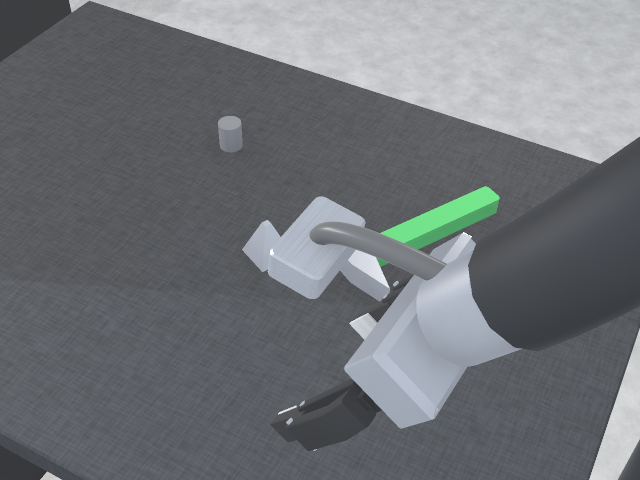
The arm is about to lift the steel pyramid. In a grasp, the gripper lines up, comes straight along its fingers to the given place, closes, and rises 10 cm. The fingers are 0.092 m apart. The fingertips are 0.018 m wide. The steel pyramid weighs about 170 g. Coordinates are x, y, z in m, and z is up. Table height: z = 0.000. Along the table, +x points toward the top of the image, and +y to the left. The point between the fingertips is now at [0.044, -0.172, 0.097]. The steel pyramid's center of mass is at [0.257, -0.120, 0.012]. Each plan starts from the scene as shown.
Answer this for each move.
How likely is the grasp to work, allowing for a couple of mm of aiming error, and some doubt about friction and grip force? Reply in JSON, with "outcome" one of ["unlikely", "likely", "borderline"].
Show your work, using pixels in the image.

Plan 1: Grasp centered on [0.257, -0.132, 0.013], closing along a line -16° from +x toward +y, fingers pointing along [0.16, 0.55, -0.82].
Open fingertips: [264, 277] and [294, 212]
Their height above the table: 0.013 m
Way in: clear.
The fingers overlap it by 0.011 m from their tips.
They meet a corner or a slope.
That's too steep for friction to hold.
Answer: {"outcome": "unlikely"}

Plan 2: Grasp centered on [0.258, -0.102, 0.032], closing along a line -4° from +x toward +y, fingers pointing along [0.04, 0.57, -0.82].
Open fingertips: [241, 263] and [254, 196]
Their height above the table: 0.032 m
Way in: clear.
The fingers overlap it by 0.017 m from their tips.
They meet a corner or a slope.
That's too steep for friction to hold.
Answer: {"outcome": "unlikely"}

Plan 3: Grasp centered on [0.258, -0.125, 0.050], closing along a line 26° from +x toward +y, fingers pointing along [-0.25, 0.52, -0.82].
Open fingertips: [253, 185] and [292, 247]
Their height above the table: 0.050 m
Way in: clear.
Between the pads: nothing. They close 0.009 m short of it.
Answer: {"outcome": "unlikely"}
